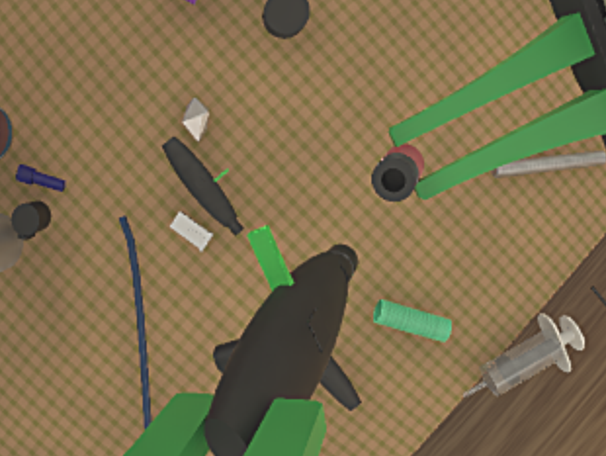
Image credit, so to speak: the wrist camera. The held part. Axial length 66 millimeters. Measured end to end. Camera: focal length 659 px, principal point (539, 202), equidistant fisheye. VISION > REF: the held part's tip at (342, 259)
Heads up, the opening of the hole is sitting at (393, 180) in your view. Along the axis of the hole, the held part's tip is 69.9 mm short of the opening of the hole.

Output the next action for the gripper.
It's lined up and straight, so slide it straight in.
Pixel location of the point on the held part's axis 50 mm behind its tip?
(267, 382)
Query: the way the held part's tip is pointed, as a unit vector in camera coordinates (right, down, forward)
[-0.06, -0.27, 0.96]
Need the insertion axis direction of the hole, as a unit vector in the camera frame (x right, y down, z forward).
[-0.06, -0.27, 0.96]
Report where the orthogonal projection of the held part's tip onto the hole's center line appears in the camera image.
(343, 260)
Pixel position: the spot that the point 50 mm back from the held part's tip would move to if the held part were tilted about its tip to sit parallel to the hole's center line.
(267, 383)
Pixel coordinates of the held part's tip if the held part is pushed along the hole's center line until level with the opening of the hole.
(392, 180)
